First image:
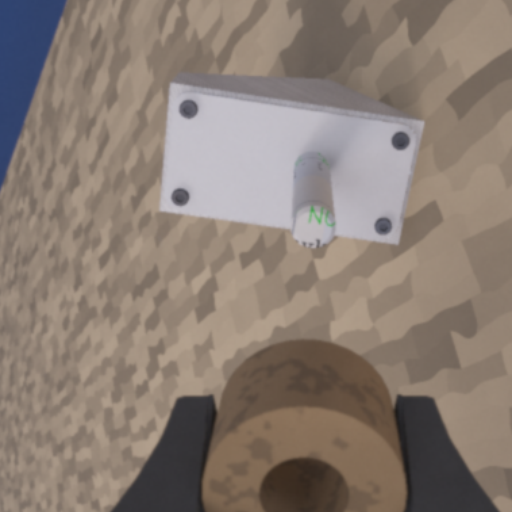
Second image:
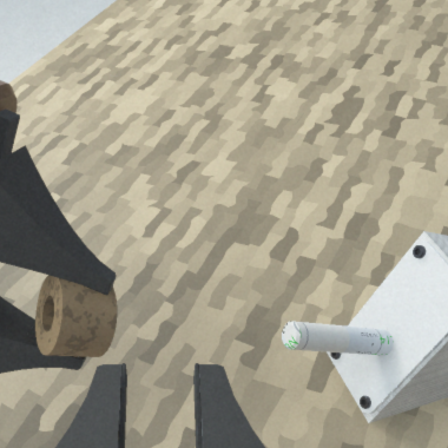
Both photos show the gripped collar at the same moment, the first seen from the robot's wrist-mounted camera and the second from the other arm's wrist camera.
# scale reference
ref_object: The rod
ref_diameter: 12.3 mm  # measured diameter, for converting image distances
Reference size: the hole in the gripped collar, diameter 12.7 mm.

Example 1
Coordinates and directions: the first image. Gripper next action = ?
Shift the gripped collar 2 mm to the right and 1 mm away from the viewer. Then slide it straight on.

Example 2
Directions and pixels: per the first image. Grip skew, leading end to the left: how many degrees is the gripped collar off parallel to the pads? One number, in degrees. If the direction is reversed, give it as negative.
-1
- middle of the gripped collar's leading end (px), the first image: [306, 416]
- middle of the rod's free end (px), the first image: [313, 228]
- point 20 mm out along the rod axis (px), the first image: [314, 257]
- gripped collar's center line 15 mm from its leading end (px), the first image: [304, 473]
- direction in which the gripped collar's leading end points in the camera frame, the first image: [0.01, -0.36, 0.93]
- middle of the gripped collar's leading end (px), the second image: [100, 317]
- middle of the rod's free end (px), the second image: [288, 335]
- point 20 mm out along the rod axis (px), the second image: [250, 332]
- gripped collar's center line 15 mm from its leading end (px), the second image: [61, 314]
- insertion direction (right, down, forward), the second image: [0.89, 0.12, 0.44]
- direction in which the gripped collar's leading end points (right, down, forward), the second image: [0.87, 0.12, 0.47]
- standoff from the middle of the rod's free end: 88 mm
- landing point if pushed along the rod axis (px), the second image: [291, 332]
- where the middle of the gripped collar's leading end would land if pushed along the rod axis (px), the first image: [305, 226]

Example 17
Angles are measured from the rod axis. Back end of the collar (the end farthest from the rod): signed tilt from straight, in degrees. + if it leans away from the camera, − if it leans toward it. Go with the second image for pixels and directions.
-2°
